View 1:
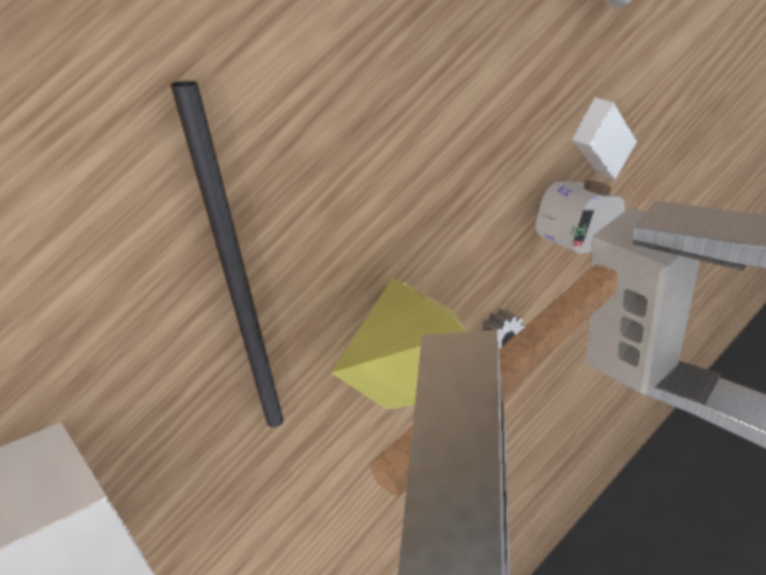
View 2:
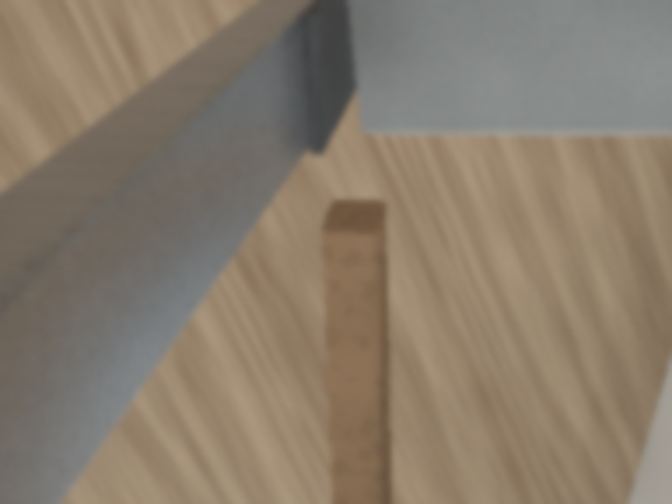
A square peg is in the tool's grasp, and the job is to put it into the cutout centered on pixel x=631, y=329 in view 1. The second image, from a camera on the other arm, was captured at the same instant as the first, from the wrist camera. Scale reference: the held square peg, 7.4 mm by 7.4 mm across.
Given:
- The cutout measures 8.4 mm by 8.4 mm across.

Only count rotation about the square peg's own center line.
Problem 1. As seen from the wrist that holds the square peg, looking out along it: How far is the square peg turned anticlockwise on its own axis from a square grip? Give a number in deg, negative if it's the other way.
0
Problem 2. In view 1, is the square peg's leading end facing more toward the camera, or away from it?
Away
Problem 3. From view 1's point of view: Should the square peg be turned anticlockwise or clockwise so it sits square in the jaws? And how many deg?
0°
